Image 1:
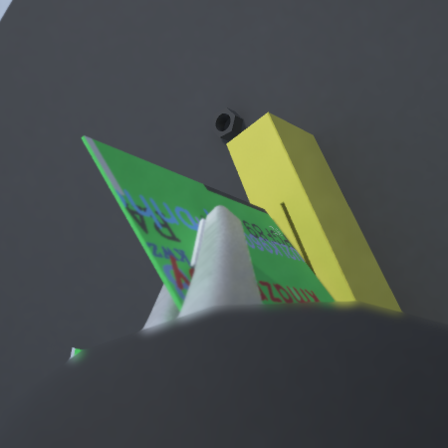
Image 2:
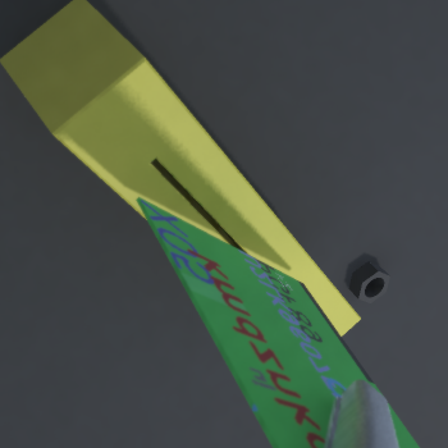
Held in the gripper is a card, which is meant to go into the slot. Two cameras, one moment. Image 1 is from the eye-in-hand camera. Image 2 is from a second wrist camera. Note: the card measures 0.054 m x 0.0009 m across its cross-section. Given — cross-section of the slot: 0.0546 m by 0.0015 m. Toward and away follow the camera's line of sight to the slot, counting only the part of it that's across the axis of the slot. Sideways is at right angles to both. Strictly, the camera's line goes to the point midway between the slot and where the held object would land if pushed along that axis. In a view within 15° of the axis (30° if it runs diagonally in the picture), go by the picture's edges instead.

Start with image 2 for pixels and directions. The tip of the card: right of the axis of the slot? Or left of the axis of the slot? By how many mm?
left, 0.8 mm
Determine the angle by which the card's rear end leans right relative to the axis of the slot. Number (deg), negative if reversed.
-6
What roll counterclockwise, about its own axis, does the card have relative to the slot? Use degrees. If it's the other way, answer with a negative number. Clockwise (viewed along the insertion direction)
14
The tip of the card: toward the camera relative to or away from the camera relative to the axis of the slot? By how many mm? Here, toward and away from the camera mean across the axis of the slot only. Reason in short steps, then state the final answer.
Image 2: tip at [230, 246], slot at [224, 234]
Image 1: tip at [308, 268], slot at [312, 272]
Let g be the gap along the axis, d the offset away from image 2's camera, and s the offset to the right in image 2
s ≈ -0.8 mm
In image 2 it looks 3.0 mm out along the axis: 0.67 g + 0.74 d = 3.0
In image 1 it looks -1.4 mm across the axis (down is positive): -0.86 d + 0.51 s = -1.4
Solving: g = 3.2 mm, d = 1.2 mm
=> away, 1.2 mm
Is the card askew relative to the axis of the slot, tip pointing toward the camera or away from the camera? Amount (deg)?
0 degrees
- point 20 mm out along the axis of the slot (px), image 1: [280, 269]
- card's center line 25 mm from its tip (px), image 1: [272, 258]
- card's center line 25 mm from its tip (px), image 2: [274, 315]
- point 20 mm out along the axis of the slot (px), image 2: [265, 281]
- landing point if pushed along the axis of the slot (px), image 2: [224, 239]
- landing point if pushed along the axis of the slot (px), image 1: [313, 268]
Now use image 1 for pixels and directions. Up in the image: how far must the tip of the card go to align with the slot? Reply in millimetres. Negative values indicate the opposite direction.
-1.4
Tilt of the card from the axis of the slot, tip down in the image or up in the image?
down
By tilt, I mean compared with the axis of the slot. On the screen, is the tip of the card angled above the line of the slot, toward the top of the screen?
No
